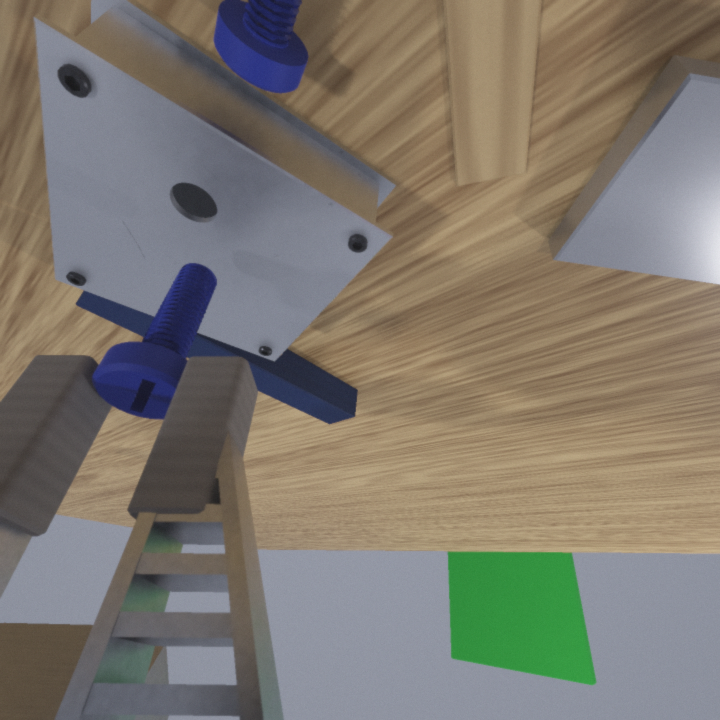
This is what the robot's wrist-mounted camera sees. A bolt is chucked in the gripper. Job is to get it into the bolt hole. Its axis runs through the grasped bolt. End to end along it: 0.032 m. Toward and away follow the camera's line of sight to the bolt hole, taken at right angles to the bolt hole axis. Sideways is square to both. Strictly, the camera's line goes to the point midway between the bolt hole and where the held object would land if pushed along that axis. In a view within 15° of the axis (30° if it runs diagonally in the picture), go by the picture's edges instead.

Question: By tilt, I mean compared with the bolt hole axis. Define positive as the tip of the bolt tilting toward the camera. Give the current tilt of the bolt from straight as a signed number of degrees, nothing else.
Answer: -10
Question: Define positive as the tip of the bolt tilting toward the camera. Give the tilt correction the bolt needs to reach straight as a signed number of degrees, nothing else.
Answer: 10
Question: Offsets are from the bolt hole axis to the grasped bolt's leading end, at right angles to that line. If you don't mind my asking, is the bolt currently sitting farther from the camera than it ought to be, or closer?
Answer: farther
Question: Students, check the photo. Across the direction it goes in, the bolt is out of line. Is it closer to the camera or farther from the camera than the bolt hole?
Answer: Farther
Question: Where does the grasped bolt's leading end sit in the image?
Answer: [199, 277]
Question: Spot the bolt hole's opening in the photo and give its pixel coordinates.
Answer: [193, 203]
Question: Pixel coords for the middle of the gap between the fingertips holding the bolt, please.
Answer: [153, 374]
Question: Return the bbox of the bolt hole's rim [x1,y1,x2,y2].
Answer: [169, 182, 217, 222]
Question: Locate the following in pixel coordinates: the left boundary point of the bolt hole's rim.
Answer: [170, 190]
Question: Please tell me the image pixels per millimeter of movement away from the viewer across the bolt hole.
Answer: 3.5
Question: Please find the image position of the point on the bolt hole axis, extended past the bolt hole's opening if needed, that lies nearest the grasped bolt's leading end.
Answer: [177, 235]
